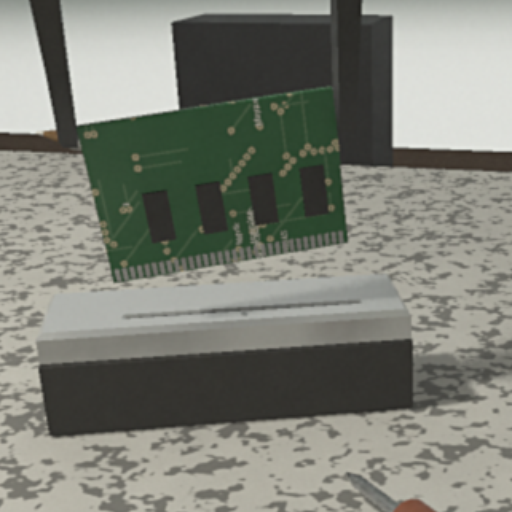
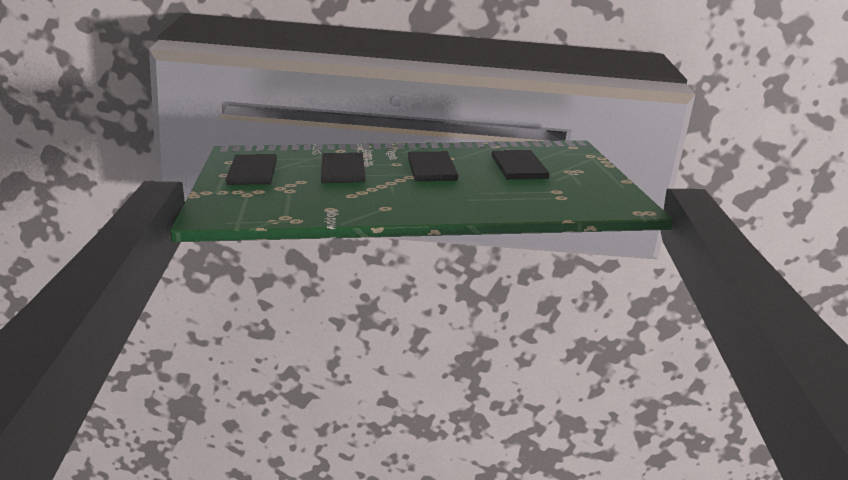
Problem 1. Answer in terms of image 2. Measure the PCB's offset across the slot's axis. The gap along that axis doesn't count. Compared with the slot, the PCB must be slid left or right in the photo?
Left
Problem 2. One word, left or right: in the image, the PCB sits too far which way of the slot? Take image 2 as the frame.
right
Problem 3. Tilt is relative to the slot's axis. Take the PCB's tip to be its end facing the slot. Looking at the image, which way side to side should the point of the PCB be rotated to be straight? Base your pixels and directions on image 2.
Right
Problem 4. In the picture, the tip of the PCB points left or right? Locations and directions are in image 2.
left
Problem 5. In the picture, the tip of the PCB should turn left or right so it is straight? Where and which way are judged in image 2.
right
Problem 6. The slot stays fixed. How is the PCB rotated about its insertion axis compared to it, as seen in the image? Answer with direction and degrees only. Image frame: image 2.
counterclockwise 4 degrees
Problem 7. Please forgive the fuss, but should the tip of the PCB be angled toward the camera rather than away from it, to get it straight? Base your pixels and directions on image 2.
Yes
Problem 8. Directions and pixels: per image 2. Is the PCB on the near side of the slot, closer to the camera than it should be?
Yes
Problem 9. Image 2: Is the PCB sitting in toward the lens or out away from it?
in
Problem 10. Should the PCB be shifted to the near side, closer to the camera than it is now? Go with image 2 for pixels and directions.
No
